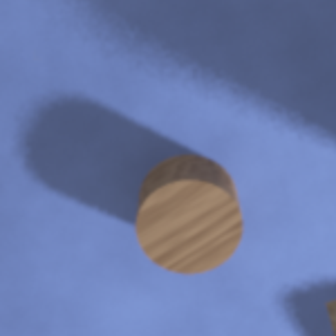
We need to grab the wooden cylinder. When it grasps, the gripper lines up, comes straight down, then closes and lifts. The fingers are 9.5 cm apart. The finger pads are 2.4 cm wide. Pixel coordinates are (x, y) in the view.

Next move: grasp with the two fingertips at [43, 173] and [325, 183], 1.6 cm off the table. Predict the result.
It's held firmly, and lifts cleanly.
